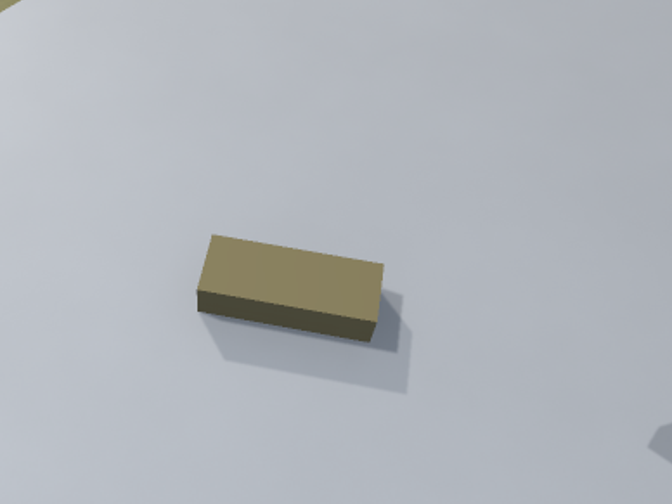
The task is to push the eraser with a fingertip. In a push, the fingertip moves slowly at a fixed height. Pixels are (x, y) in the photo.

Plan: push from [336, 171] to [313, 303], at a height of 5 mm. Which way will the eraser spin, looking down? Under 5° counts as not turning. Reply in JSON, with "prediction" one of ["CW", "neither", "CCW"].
{"prediction": "CW"}

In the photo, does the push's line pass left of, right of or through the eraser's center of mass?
Right of it

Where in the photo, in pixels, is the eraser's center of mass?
[290, 287]
